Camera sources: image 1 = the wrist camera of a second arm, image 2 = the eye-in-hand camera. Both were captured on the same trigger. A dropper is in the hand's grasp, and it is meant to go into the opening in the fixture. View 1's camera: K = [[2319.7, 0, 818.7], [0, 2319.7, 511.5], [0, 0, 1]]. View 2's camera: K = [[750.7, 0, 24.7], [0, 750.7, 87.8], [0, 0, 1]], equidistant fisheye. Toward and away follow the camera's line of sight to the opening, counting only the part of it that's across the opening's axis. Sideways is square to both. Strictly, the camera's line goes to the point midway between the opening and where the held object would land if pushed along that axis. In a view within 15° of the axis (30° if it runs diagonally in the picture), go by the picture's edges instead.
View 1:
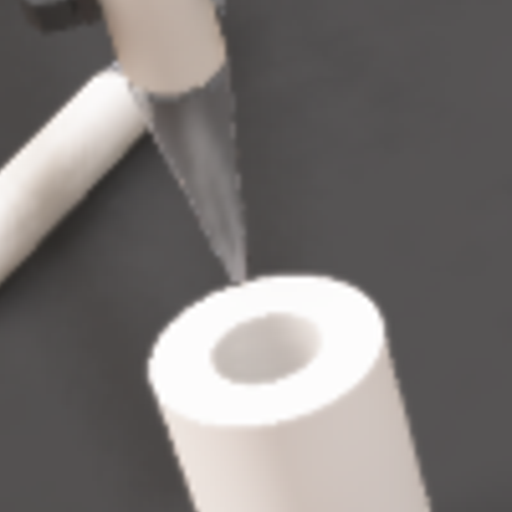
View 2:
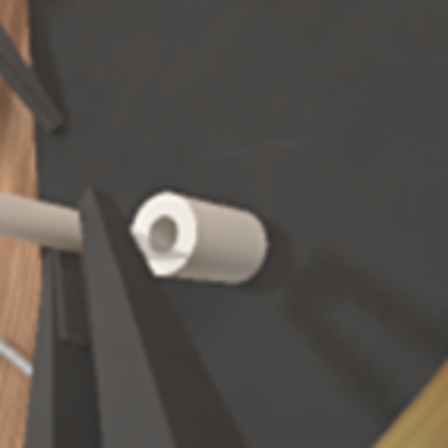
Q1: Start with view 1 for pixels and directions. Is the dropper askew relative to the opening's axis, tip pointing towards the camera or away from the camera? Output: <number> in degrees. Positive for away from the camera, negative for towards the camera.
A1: 5
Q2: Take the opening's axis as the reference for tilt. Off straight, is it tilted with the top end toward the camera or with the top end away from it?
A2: Top toward
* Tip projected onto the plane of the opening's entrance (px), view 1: [243, 287]
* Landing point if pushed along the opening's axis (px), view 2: [186, 256]
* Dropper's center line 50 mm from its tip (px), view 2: [23, 219]
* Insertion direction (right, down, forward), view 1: [0.07, 0.72, 0.69]
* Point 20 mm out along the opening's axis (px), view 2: [110, 224]
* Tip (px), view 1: [239, 275]
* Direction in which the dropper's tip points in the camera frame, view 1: [0.04, 0.66, 0.75]
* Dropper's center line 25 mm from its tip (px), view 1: [173, 56]
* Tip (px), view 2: [183, 255]
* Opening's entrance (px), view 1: [266, 348]
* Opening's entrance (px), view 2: [163, 234]
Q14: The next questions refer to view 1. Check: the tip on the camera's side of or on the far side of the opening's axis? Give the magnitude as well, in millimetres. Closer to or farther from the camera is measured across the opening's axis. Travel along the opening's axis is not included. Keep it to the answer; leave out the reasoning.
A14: Far side, 9.9 mm
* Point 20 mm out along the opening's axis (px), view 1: [210, 164]
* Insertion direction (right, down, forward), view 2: [0.75, 0.25, 0.61]
